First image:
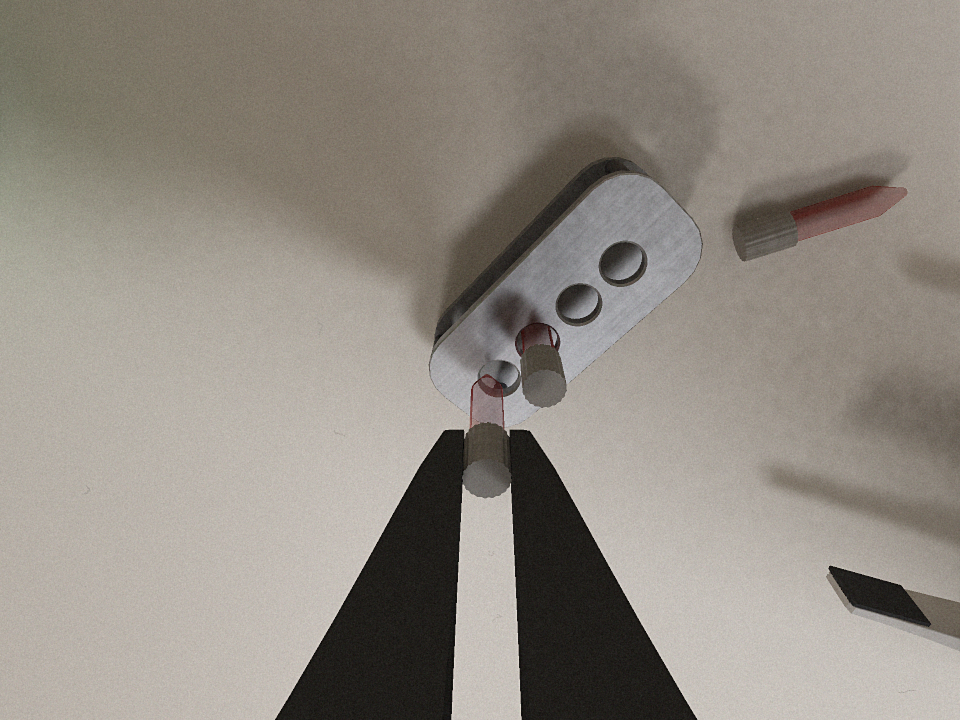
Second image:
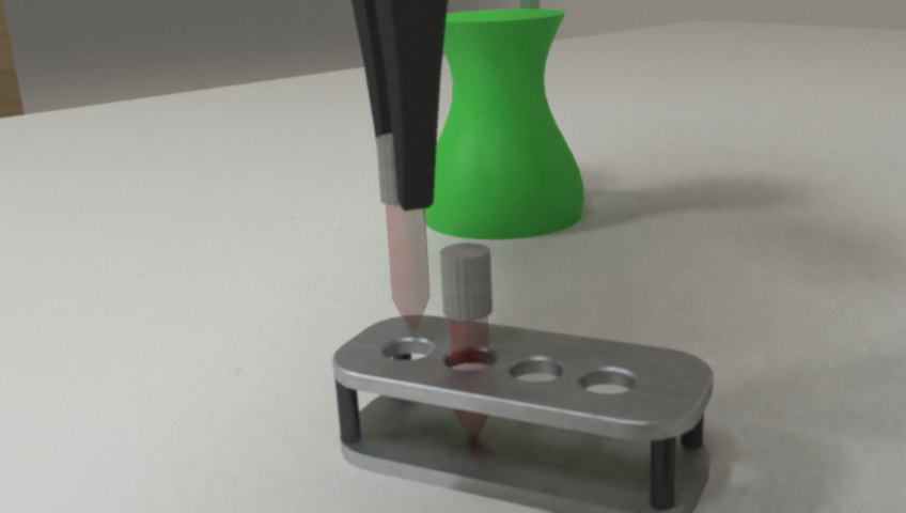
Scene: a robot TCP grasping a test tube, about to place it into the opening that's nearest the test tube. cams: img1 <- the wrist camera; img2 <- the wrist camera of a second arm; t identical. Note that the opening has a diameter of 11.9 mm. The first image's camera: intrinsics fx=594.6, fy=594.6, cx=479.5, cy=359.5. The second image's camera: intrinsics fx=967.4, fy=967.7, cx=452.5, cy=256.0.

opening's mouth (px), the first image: [499, 378]
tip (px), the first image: [486, 377]
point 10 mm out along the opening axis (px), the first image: [499, 396]
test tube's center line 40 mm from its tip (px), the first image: [486, 461]
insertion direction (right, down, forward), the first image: [0.02, -0.47, 0.88]
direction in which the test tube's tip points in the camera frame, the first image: [0.01, -0.47, 0.88]
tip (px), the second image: [412, 328]
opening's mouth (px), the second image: [407, 348]
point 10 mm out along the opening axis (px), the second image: [405, 309]
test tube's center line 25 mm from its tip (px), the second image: [406, 228]
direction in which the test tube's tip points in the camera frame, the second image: [0.04, 0.95, 0.32]
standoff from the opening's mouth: 3.4 mm
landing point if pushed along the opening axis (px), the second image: [413, 341]
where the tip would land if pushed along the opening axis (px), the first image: [487, 371]
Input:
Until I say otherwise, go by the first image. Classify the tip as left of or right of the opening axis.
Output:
left
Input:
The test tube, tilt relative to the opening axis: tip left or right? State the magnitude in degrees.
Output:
0 degrees
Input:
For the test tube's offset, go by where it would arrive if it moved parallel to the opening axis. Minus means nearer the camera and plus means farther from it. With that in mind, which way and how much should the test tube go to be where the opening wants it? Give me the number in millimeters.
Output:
+2.5 mm
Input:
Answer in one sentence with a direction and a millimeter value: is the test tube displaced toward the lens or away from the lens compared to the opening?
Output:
It is displaced 2.5 mm toward the lens.
